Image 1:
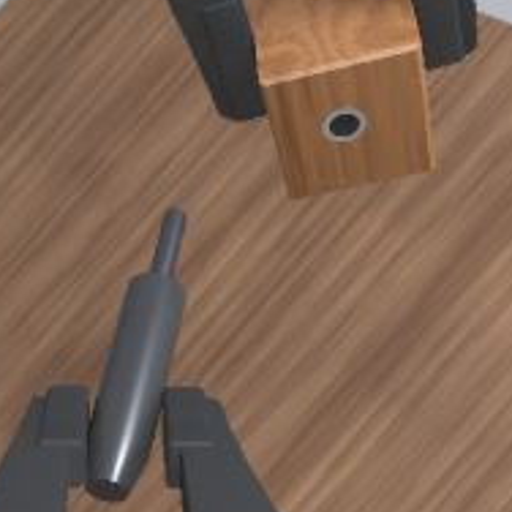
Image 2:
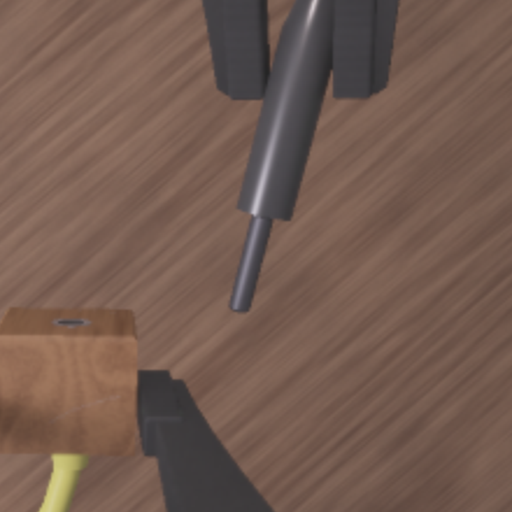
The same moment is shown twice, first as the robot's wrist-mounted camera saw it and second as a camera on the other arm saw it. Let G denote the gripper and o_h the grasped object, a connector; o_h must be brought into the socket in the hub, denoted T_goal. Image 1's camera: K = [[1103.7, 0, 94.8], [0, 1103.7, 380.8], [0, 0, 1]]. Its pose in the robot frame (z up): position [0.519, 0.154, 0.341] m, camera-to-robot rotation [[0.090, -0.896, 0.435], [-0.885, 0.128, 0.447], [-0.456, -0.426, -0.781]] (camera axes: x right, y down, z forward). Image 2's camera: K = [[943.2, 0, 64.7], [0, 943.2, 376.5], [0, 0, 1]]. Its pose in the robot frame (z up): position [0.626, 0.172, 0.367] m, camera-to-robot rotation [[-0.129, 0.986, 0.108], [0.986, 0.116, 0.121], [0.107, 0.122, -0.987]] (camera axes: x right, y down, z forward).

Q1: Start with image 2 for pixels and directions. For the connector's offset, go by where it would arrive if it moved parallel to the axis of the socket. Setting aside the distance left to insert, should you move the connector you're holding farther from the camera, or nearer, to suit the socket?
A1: Nearer

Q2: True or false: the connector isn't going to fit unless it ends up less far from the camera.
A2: True

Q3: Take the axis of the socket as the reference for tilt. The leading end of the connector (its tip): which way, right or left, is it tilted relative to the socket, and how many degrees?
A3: Left, 11°

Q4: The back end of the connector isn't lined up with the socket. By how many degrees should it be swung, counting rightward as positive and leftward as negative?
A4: -11°

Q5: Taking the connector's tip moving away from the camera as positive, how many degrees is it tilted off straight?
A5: 2°

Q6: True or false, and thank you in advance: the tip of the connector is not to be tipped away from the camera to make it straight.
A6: True
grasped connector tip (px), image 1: (176, 214)
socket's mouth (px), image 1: (344, 125)
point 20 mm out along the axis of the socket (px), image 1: (359, 217)
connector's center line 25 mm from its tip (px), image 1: (148, 326)
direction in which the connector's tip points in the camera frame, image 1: [0.22, -0.80, 0.56]
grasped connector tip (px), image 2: (238, 311)
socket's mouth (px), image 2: (71, 322)
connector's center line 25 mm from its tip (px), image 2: (273, 174)
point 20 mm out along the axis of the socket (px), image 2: (72, 205)
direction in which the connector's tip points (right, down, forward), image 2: [-0.19, 0.93, 0.30]
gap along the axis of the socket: 0.04 cm
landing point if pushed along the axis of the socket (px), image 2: (238, 313)
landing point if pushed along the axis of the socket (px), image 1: (176, 212)

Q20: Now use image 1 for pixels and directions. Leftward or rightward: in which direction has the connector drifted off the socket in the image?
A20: Leftward

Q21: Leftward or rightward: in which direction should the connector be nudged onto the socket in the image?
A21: Rightward
